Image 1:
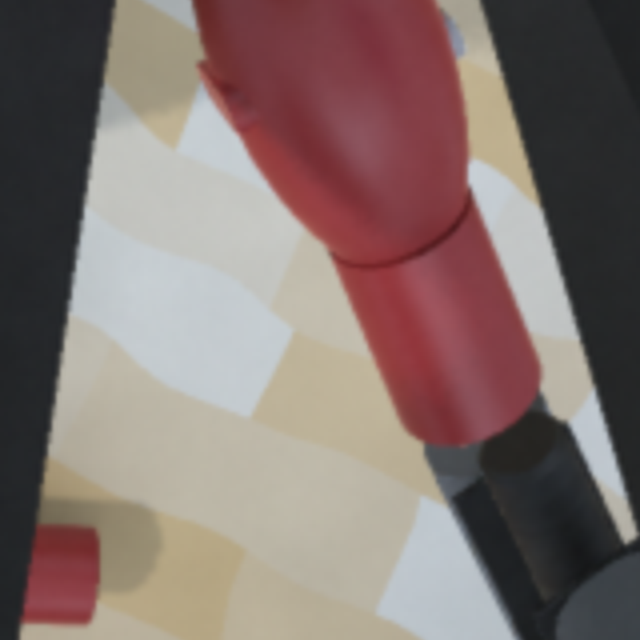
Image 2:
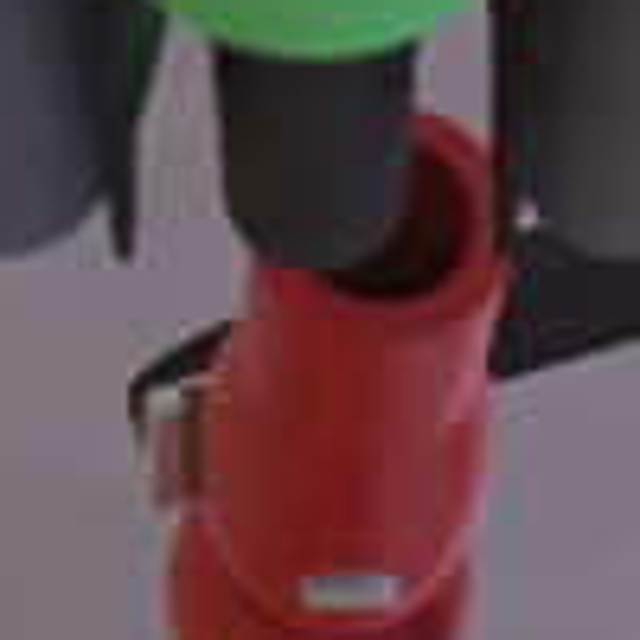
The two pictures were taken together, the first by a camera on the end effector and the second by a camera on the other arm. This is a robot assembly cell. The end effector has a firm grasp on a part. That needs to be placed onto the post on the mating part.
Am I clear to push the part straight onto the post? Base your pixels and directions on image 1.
No. Swing the part's back end 3 degrees left and 3 degrees towards the camera, pivoting on its leading end. Move the part 1.9 mm right and 3.6 mm away from the camera. Then guide it straight on.
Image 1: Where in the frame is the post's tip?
(519, 441)
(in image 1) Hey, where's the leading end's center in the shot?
(470, 390)
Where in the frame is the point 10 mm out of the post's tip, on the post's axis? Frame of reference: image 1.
(477, 353)
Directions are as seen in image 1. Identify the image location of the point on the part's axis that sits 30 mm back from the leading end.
(343, 83)
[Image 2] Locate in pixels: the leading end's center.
(383, 219)
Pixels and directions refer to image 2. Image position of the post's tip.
(314, 190)
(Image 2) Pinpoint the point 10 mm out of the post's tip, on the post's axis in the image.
(314, 267)
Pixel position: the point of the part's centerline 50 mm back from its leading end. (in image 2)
(328, 539)
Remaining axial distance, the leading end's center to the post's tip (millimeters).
10.1 mm
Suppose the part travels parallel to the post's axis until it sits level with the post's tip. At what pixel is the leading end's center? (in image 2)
(388, 139)
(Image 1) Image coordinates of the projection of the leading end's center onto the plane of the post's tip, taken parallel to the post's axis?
(513, 481)
